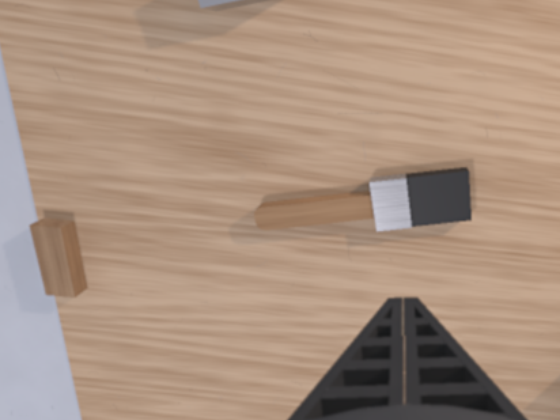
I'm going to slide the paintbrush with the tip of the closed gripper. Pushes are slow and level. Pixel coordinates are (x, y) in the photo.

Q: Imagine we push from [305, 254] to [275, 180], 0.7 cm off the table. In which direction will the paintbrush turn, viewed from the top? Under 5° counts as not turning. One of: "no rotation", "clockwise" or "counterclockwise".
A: clockwise

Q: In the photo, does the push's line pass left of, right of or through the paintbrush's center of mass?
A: Left of it

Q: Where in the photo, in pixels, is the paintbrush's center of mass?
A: [378, 203]

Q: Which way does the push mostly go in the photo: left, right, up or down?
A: up
